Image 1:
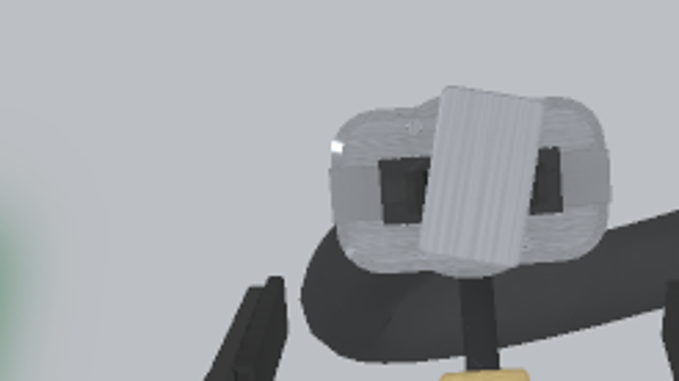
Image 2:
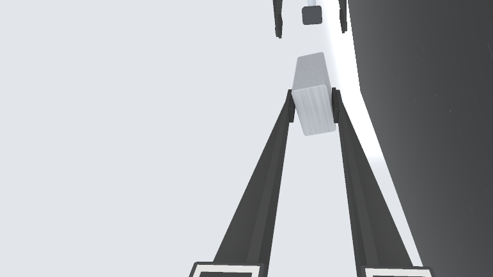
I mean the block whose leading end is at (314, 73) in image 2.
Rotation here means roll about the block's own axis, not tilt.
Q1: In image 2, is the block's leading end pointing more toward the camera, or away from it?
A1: away
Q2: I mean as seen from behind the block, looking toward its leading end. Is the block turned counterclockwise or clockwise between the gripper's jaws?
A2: counterclockwise
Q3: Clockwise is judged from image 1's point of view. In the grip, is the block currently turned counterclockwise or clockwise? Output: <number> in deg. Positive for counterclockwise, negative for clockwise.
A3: -13
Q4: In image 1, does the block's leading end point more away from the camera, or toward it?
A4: toward
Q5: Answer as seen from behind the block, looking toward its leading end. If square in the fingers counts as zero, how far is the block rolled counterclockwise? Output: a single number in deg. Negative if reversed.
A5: 13
